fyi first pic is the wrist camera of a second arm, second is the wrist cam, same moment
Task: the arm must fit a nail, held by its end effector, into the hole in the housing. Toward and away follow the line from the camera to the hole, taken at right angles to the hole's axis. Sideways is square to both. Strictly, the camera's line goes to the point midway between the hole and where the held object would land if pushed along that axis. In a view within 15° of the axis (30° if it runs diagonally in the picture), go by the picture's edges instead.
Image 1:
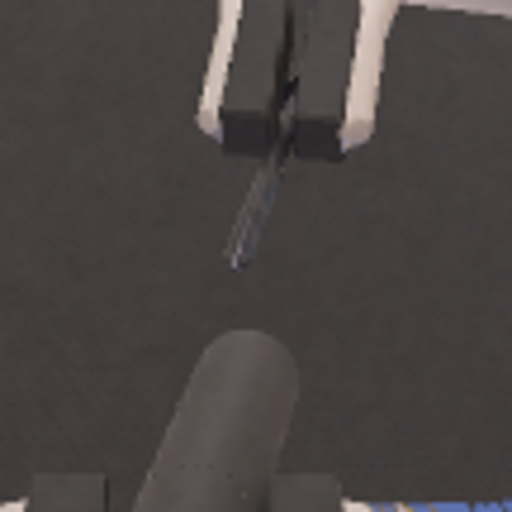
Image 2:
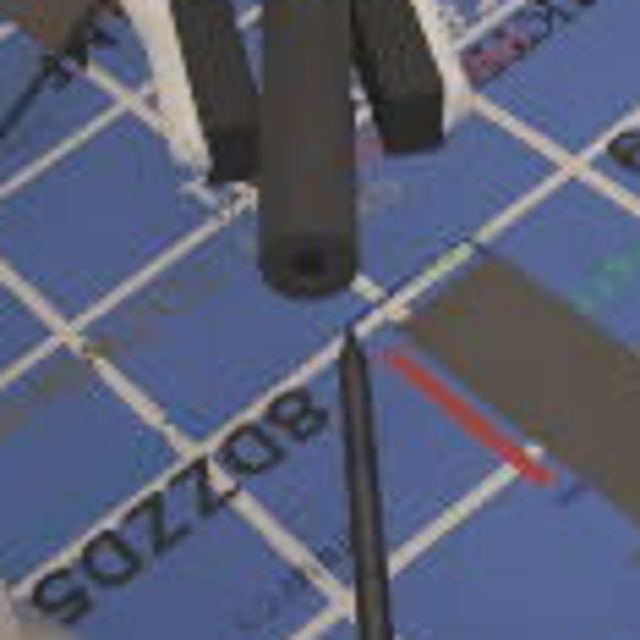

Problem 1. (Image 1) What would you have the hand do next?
Tilt the nail's back end 3° towards the camera, pivoting on its tip. Shift the nail 5 mm right and 3 mm away from the camera. Then guide it straight in.
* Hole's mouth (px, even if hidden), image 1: (248, 376)
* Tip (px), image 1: (233, 269)
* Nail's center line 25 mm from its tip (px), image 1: (263, 191)
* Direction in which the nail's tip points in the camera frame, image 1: [-0.16, 0.26, -0.95]
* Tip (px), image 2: (349, 327)
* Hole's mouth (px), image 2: (308, 267)
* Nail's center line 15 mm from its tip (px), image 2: (362, 478)
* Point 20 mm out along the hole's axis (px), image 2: (311, 447)
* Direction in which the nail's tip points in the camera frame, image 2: [-0.06, -0.77, 0.63]
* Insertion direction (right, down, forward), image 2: [-0.02, -0.75, 0.66]
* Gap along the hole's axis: 12 mm
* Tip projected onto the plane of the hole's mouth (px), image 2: (346, 223)
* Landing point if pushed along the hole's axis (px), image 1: (210, 319)
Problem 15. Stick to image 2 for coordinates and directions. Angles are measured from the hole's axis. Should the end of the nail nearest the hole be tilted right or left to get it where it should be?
right
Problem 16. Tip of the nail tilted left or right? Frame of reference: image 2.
Left
